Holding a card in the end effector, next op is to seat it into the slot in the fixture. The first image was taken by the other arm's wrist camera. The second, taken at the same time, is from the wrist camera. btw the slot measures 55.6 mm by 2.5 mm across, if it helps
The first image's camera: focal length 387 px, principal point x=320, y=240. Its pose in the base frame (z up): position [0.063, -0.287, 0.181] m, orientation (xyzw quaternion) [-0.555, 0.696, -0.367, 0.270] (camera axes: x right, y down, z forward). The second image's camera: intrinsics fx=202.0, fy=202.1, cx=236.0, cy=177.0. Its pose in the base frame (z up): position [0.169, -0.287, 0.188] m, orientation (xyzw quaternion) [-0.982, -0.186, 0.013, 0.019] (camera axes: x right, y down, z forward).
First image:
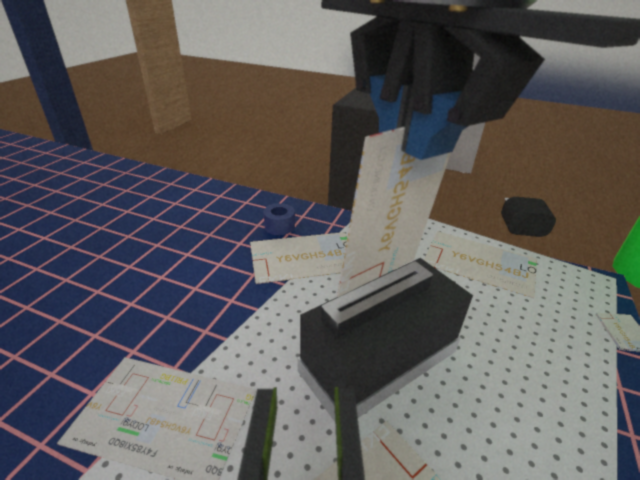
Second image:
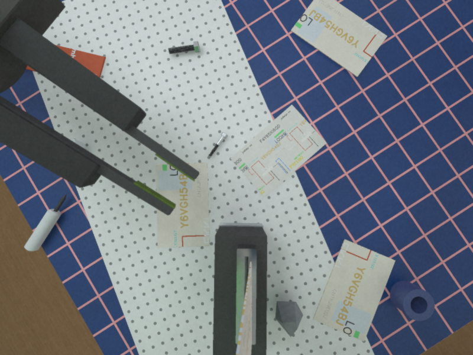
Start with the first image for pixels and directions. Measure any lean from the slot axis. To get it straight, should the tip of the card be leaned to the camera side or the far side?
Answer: Lean it 4° to the camera side.

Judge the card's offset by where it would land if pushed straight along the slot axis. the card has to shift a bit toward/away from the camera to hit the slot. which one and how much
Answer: toward, 2.2 mm

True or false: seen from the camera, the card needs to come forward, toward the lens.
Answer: True
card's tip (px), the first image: x=377, y=276
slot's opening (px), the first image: x=380, y=289
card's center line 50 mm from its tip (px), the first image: x=398, y=199
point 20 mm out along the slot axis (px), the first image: x=385, y=260
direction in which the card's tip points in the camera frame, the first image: [-0.09, 0.75, 0.65]
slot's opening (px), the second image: x=246, y=296
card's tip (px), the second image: x=251, y=301
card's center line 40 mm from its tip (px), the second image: x=246, y=346
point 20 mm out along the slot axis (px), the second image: x=247, y=313
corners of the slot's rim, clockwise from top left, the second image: x=245, y=257, x=248, y=257, x=247, y=335, x=244, y=335
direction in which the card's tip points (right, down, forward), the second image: [0.13, 0.05, 0.99]
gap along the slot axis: 6.5 mm
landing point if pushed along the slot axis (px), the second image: x=250, y=296
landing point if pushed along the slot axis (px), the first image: x=376, y=285

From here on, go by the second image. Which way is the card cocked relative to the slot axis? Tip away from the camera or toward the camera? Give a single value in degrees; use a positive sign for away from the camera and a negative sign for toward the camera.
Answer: 1

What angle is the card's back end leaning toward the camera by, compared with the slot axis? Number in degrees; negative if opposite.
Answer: 1
